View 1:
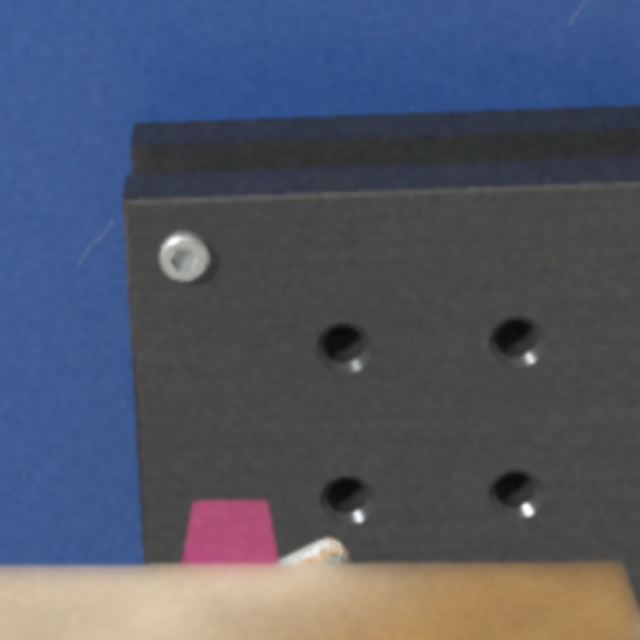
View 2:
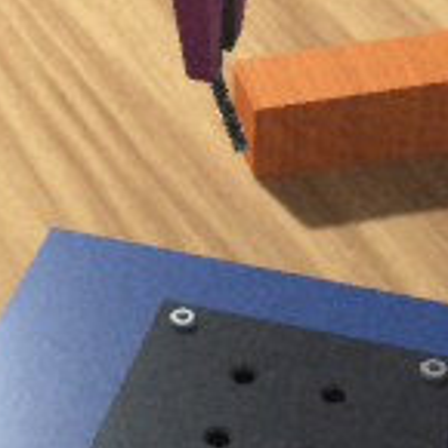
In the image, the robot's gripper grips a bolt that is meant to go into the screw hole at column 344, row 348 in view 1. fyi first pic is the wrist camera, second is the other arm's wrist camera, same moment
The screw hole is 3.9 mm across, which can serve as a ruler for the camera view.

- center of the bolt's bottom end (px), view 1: [331, 559]
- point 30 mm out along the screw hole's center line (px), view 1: [366, 532]
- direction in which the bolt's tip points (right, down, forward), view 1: [0.47, 0.07, 0.88]
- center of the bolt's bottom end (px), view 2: [242, 150]
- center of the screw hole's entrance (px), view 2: [244, 374]
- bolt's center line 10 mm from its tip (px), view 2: [221, 93]
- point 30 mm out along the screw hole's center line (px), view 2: [248, 243]
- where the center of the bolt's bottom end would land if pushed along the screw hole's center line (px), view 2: [237, 345]
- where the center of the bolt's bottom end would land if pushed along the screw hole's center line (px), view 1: [306, 281]
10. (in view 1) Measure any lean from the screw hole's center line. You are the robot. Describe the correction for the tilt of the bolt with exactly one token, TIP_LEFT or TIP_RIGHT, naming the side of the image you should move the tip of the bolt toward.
TIP_LEFT
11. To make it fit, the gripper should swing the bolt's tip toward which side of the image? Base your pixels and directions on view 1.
Left
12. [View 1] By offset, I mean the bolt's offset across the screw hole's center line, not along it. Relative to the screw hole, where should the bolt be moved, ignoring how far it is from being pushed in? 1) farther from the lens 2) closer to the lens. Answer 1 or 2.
1
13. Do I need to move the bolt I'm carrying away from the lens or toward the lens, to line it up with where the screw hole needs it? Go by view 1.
I need to move it away from the lens.
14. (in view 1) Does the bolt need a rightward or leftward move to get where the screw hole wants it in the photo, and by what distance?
Rightward, 2.8 mm
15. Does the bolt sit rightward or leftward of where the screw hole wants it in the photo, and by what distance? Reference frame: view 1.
Leftward, 2.8 mm
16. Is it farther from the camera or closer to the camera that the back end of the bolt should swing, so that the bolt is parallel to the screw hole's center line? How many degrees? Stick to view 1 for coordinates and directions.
Hard to tell from this view: somewhere between 17.0° farther and 52.0° farther. A closer look or another angle would help.
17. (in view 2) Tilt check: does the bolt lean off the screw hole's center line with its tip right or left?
right
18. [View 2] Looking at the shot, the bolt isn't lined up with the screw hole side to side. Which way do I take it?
Right
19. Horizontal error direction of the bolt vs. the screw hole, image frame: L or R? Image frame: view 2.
L
